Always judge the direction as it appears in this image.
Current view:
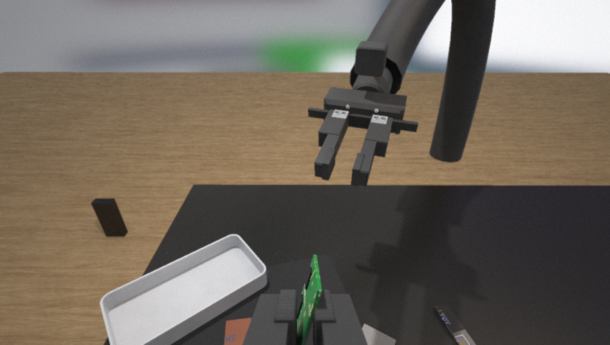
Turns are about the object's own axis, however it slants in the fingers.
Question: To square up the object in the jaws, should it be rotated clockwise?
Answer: No
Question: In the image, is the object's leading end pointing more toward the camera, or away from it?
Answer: Away
